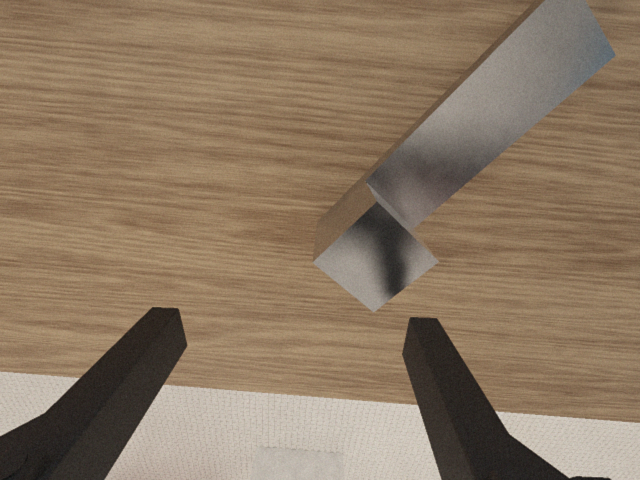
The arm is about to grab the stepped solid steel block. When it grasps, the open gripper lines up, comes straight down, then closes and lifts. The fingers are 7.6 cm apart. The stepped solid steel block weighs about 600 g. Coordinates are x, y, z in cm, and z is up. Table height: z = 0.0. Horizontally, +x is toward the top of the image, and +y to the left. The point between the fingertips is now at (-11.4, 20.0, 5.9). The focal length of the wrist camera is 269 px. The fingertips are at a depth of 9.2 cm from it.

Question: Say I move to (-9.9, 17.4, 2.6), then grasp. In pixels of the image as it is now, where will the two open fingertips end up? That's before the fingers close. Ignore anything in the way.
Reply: (272, 248) and (451, 254)

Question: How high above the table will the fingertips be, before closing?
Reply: 2.6 cm

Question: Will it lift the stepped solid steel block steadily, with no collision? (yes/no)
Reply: yes
